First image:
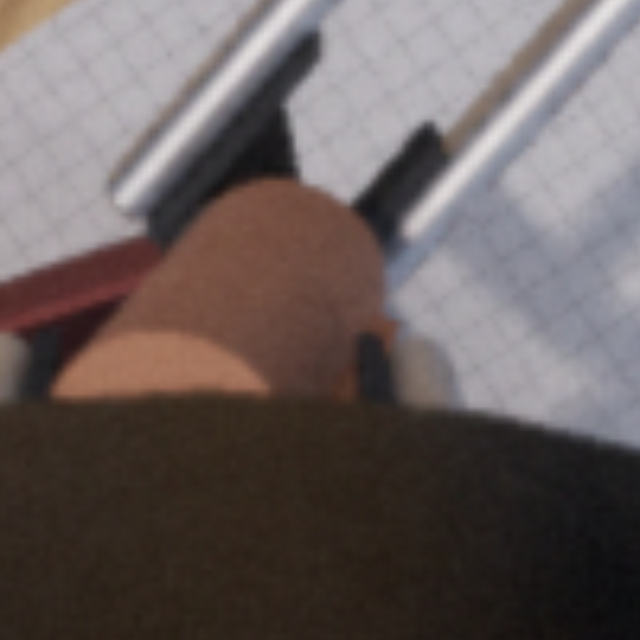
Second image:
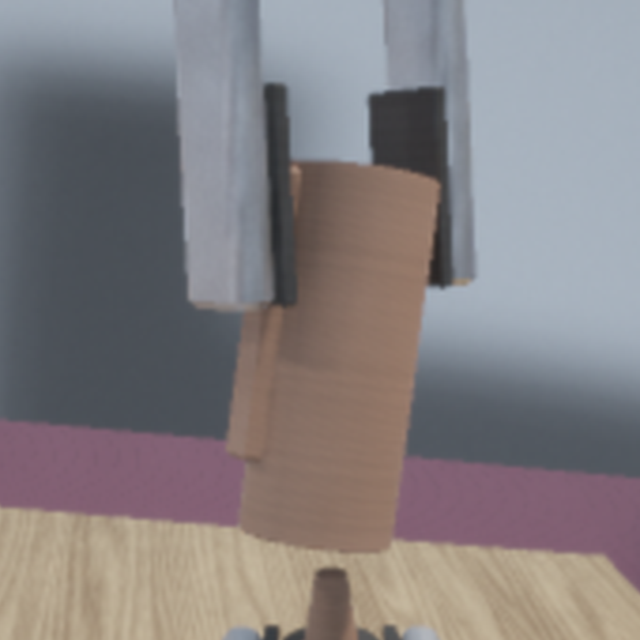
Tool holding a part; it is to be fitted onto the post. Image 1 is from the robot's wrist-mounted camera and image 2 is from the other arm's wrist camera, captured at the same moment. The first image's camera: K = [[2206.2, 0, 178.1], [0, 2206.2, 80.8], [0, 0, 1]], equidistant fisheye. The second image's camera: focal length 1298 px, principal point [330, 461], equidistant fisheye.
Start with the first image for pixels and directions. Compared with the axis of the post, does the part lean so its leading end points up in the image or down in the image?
up

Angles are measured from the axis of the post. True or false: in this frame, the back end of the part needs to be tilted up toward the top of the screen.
True

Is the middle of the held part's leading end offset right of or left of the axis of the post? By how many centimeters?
0.41 cm right

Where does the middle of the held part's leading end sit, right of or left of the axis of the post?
right

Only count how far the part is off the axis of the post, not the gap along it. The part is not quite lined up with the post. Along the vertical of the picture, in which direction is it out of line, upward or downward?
Upward

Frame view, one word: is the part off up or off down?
up

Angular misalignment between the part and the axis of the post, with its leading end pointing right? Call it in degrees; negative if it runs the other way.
13

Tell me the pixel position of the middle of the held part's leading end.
[284, 279]

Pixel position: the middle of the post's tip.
[236, 284]

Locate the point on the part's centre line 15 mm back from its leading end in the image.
[248, 332]

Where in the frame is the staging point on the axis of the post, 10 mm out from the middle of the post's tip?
[237, 311]

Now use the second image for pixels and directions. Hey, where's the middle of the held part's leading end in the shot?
[314, 538]

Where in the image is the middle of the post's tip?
[331, 572]

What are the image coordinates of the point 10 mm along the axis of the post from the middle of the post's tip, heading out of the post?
[331, 494]

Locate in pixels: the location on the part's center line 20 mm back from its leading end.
[336, 369]

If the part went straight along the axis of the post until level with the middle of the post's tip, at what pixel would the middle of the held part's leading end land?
[314, 584]

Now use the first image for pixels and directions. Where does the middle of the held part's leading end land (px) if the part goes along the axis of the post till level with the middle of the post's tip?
[282, 264]

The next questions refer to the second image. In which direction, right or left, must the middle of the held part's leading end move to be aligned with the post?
right

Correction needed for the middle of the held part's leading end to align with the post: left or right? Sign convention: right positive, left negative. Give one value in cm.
0.20

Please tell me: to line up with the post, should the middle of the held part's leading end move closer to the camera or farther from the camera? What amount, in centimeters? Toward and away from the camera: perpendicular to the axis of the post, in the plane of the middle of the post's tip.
0.41 cm farther

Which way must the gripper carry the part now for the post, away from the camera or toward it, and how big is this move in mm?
Away from the camera, 4.1 mm.
